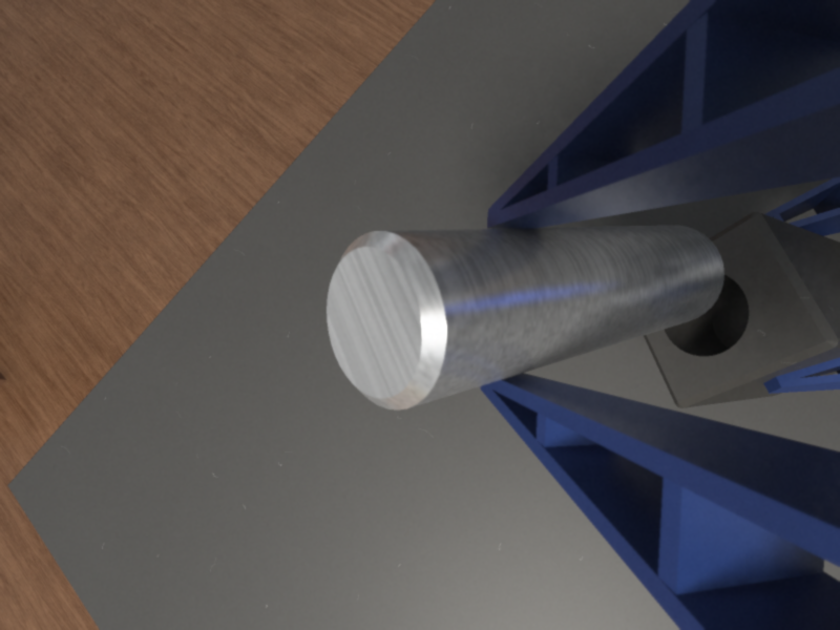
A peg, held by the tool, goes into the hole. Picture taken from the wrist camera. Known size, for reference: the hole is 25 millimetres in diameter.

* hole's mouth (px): (702, 313)
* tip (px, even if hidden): (674, 274)
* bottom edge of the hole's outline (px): (695, 355)
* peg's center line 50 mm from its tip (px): (563, 292)
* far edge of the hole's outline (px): (661, 307)
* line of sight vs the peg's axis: 22.7 degrees
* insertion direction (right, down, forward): [0.78, 0.04, 0.62]
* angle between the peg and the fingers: 64.4 degrees
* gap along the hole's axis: 29 mm
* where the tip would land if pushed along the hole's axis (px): (726, 282)
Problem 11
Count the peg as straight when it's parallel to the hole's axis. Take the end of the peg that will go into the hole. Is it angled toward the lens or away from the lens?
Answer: Away from the lens
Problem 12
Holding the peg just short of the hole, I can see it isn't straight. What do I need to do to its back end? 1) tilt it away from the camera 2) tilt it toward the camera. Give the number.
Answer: 1
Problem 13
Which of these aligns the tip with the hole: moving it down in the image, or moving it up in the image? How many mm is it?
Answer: down, 9 mm
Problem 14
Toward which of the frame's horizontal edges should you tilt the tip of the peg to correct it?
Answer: Toward the bottom edge
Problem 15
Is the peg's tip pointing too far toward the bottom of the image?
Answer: No
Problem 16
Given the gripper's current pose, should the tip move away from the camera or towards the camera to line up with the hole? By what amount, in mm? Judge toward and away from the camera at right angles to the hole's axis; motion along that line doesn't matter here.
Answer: away, 5 mm
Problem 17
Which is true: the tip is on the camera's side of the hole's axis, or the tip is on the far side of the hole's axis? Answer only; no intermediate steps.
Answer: camera's side
